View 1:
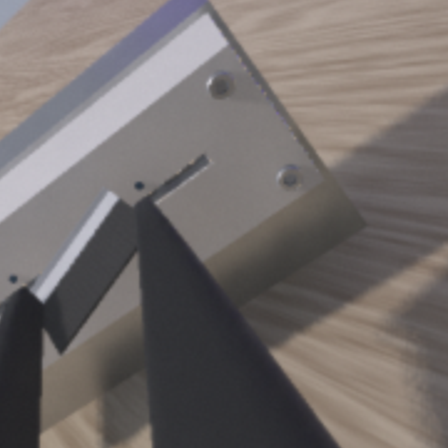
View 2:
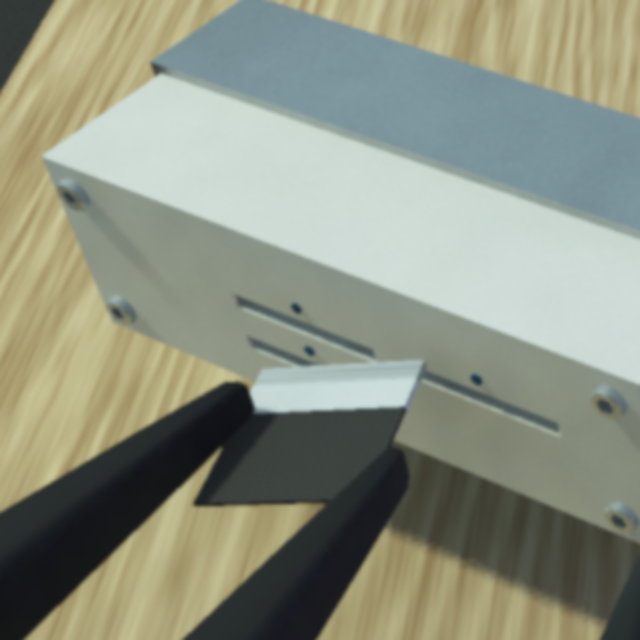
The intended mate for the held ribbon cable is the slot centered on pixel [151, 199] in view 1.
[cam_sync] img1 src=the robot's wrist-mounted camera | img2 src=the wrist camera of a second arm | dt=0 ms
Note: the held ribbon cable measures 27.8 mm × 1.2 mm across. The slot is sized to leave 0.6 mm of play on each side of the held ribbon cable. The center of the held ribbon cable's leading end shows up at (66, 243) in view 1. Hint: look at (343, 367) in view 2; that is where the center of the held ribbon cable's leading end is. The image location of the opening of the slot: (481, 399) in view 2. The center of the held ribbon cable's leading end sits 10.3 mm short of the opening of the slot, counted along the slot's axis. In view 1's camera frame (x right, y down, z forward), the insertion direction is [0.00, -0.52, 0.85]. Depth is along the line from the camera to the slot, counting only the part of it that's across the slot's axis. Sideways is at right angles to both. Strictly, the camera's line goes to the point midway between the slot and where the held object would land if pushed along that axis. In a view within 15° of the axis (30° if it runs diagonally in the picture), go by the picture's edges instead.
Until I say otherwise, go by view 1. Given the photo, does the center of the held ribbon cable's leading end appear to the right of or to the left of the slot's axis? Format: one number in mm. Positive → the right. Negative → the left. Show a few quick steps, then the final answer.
Leading end at (66, 243), slot at (151, 199)
Gap along the axis ≈ 10.3 mm
Pushed straight in, it lands at (67, 221)
Its miss has a component of 85.7 px to the left
Scale that way ≈ 4.65 px/mm
Offset = 85.7 / 4.65 = 18.4 mm
Final answer: -18.4

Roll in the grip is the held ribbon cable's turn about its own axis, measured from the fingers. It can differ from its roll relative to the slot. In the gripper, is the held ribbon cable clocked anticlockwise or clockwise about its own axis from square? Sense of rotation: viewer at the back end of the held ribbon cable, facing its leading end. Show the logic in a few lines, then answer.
Across its leading end, its midline runs from (27, 298) to (105, 188)
Square in the fingers, that would run from (17, 290) to (114, 196)
So it's rolled about 11° anticlockwise
Final answer: Anticlockwise

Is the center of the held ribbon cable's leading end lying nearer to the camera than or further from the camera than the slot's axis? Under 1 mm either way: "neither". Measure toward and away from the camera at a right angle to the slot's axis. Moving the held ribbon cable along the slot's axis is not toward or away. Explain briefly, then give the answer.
View 1: leading end at (66, 243), slot at (151, 199)
View 2: leading end at (343, 367), slot at (481, 399)
Let g be the gap along the axis, d the offset away from view 1's camera, and s the offset to the right in view 1
s ≈ -18.4 mm
In view 1 it looks 5.5 mm out along the axis: 0.43 g + 0.89 d + 0.12 s = 5.5
In view 2 it looks 10.9 mm out along the axis: 0.84 g + 0.54 d - 0.01 s = 10.9
Solving: g = 10.4 mm, d = 3.6 mm
Final answer: Further

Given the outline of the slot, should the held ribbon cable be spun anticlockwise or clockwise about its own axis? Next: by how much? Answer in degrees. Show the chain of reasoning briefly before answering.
Across its leading end, its midline runs from (27, 298) to (105, 188)
Matched to the slot, that would run from (17, 290) to (114, 196)
So it's rolled about 12° anticlockwise
Final answer: Clockwise, 12 degrees

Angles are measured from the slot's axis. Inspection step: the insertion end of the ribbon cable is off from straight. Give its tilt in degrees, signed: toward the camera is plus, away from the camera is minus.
-11°

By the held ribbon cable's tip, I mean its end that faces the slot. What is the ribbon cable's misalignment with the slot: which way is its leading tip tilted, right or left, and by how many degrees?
Left, 17 degrees
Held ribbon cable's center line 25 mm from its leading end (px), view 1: (101, 283)
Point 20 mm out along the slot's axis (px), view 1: (159, 244)
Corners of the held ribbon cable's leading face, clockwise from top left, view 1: (103, 186), (107, 189), (29, 299), (25, 296)
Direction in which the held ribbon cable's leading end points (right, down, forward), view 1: [-0.28, -0.32, 0.91]
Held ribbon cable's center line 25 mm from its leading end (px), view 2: (286, 486)
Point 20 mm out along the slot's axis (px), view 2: (403, 479)
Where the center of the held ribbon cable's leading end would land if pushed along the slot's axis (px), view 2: (385, 328)

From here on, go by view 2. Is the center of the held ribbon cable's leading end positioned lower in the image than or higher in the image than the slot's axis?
Higher

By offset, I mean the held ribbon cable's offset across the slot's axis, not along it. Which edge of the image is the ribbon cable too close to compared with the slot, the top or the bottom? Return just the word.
top
